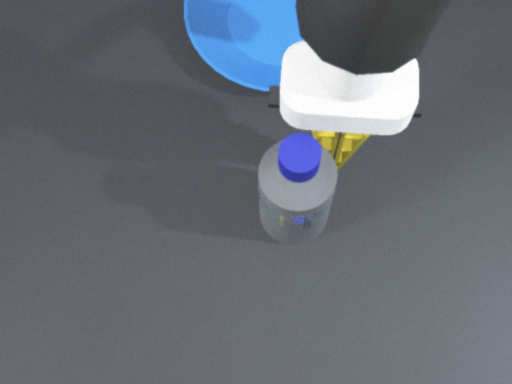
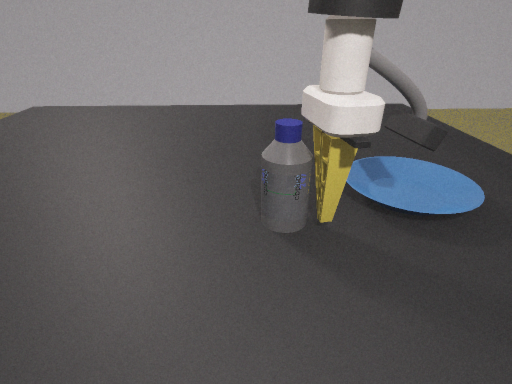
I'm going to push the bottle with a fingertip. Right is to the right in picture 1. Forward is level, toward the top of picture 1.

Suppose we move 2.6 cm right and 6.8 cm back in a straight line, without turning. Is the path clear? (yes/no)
no
